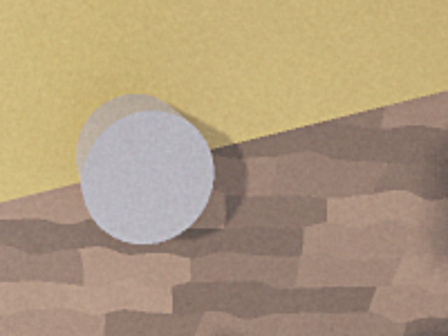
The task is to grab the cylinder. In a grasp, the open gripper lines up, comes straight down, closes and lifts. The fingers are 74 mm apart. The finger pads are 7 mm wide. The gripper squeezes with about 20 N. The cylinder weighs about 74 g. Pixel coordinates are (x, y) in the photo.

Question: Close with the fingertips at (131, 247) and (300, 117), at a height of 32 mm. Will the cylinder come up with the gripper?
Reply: No.
